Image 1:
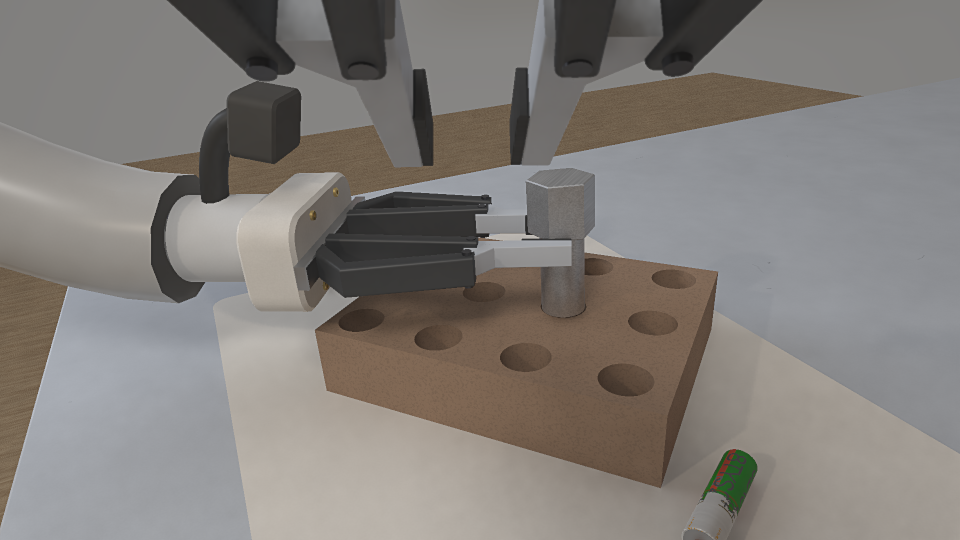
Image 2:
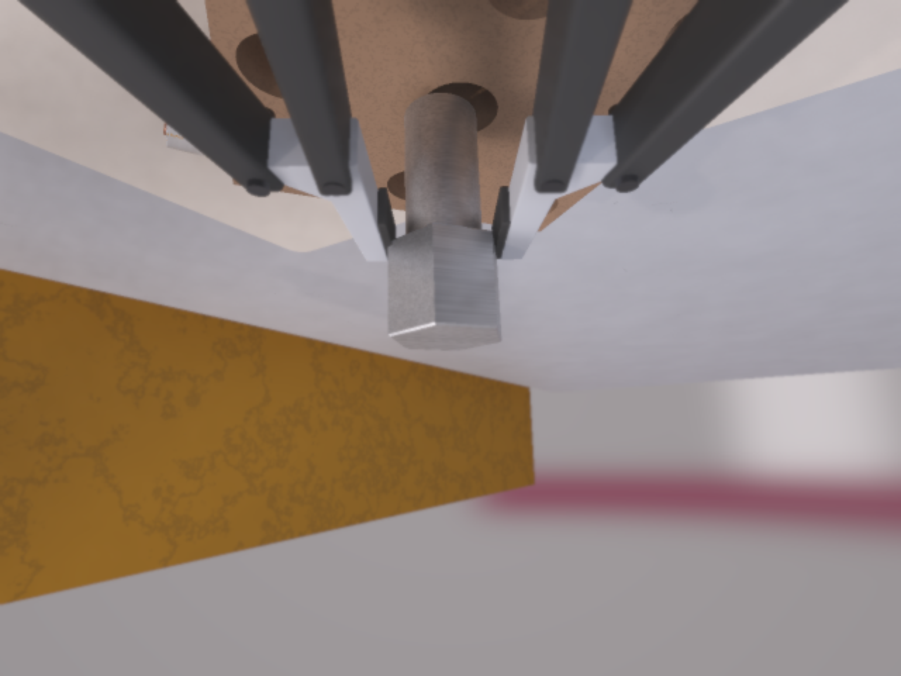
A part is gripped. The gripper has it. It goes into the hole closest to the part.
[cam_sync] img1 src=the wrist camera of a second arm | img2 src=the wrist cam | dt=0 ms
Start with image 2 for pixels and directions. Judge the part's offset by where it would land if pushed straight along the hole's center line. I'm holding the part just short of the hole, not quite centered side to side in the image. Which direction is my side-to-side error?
Leftward.
